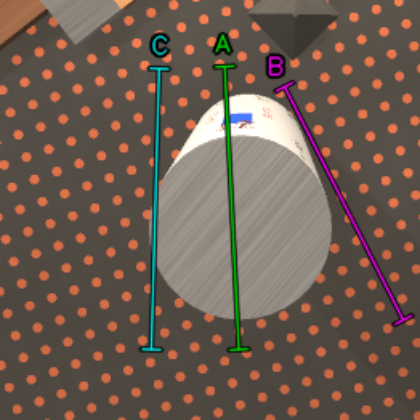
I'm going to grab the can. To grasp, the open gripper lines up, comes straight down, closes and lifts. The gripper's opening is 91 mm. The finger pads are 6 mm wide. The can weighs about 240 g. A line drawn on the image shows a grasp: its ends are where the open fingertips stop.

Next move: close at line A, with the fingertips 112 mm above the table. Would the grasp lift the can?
Yes
